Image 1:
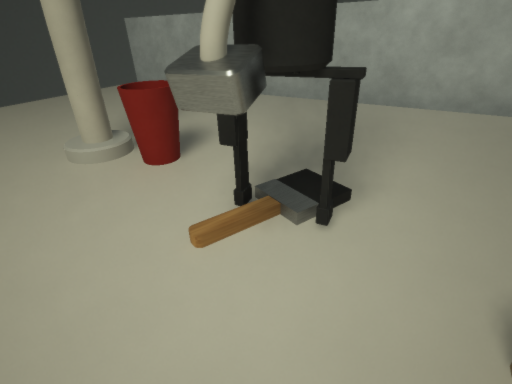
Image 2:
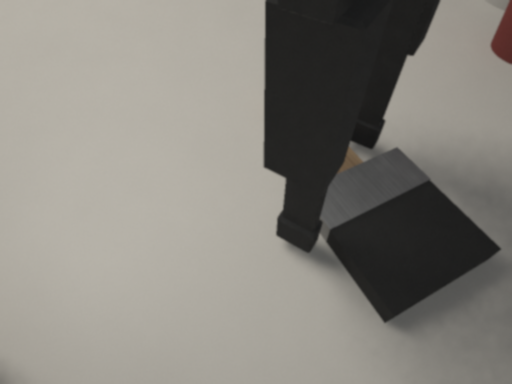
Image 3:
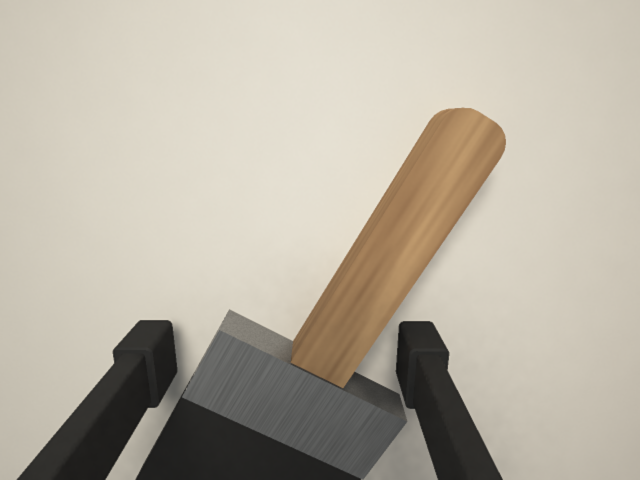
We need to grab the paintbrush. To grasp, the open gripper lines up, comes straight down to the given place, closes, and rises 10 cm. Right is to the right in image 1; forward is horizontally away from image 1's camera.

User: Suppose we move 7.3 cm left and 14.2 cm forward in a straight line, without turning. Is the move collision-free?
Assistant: No.
